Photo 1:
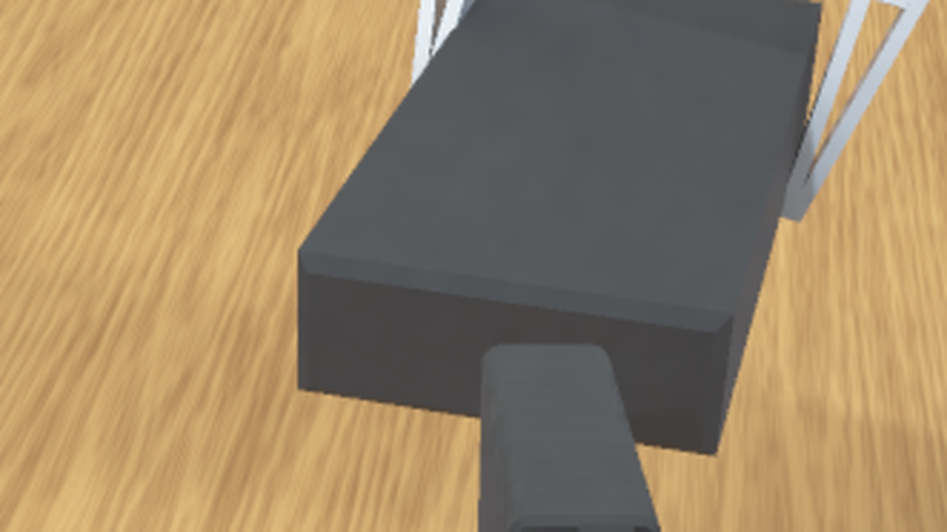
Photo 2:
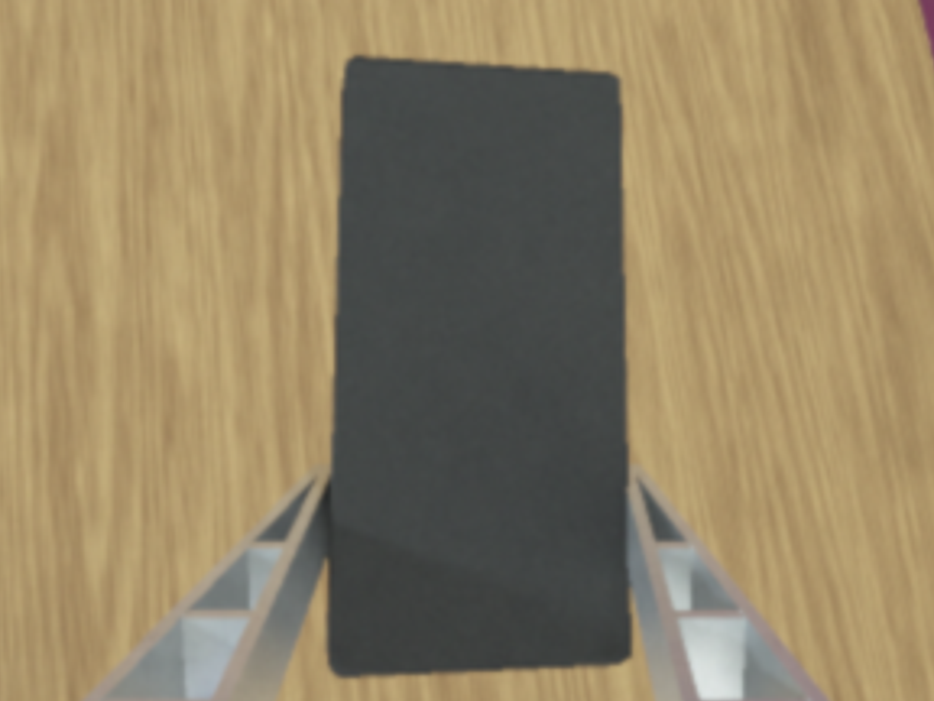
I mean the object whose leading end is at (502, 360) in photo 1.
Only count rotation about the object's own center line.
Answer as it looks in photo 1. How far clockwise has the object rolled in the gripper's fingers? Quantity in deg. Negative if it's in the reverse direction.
-11
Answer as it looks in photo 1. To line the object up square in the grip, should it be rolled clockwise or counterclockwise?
Clockwise
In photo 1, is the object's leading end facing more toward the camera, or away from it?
Toward
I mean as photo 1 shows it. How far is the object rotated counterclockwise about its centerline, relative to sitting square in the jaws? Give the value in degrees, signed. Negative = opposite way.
11
